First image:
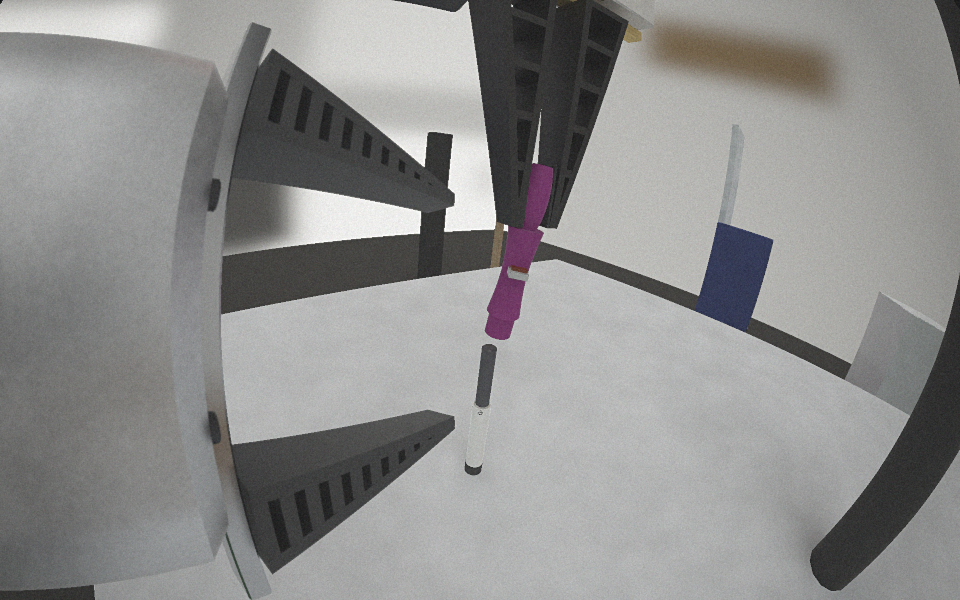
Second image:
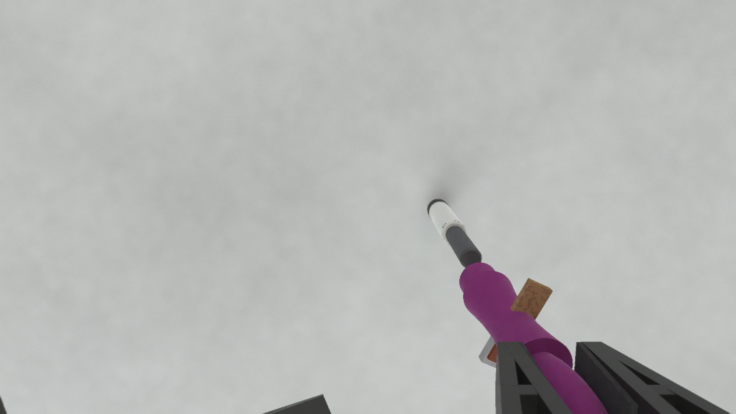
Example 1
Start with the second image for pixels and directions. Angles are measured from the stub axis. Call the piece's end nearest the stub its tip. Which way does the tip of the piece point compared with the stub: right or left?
Left
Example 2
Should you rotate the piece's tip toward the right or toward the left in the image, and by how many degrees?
Toward the right, 5°
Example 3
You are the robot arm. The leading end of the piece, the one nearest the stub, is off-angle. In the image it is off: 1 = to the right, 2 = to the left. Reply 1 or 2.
2
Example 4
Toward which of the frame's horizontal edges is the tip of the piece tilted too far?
Toward the top edge
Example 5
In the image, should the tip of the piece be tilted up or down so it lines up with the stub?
down
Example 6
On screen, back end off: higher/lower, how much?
Lower, 5°
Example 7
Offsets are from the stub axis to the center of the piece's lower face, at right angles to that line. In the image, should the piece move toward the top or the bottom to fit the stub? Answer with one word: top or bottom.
top
